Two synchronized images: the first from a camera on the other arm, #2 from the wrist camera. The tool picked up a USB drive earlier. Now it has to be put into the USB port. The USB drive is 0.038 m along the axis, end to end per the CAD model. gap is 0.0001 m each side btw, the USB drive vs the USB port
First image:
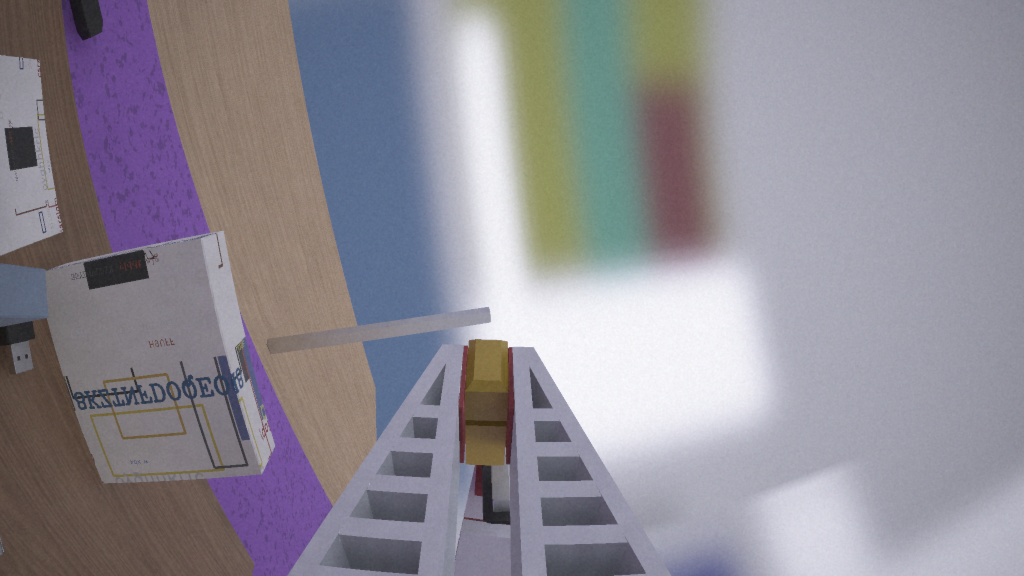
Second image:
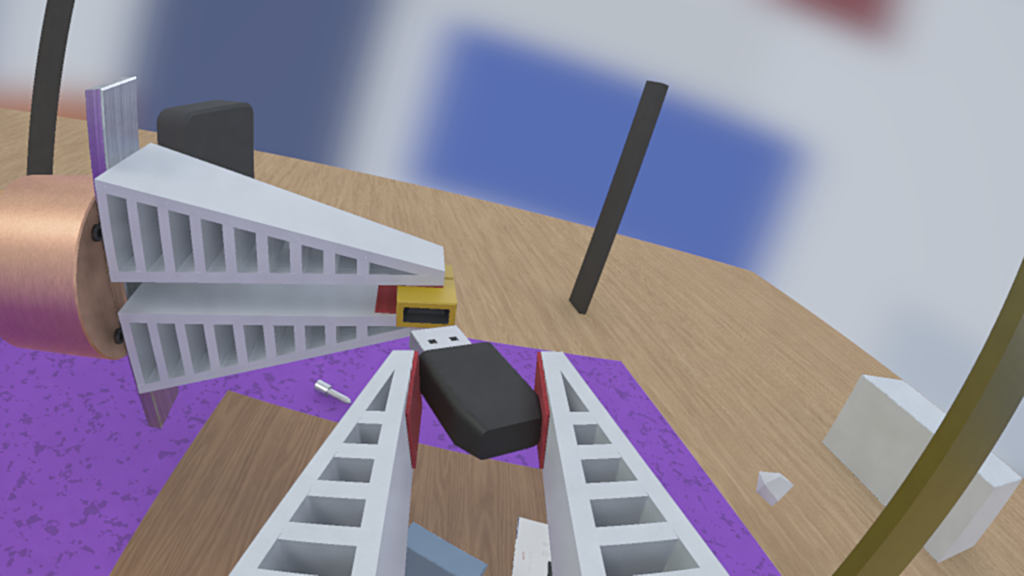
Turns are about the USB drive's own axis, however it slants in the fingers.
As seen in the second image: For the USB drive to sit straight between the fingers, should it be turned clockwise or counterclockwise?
counterclockwise

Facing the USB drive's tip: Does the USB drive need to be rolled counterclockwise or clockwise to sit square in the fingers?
clockwise
